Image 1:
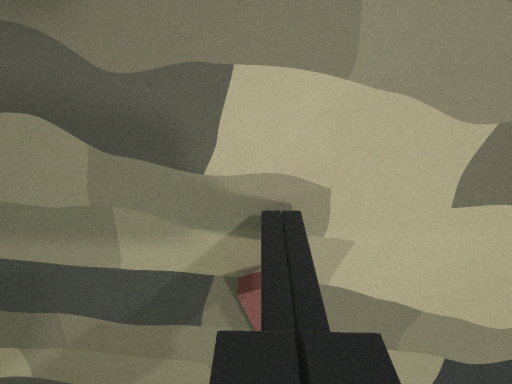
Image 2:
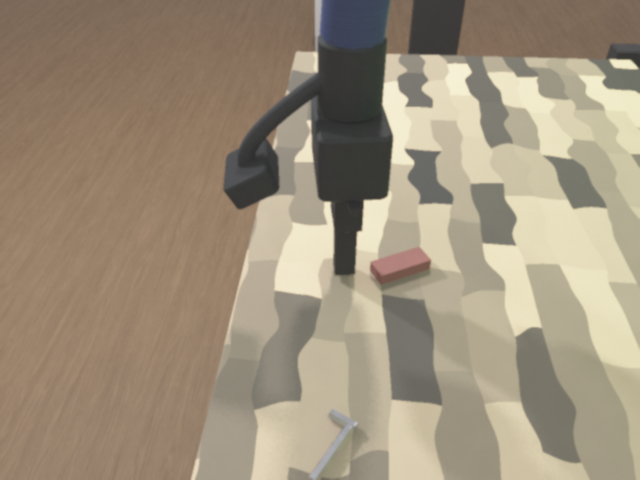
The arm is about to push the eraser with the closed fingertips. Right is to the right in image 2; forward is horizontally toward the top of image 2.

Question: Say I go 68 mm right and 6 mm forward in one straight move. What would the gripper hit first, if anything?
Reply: The eraser
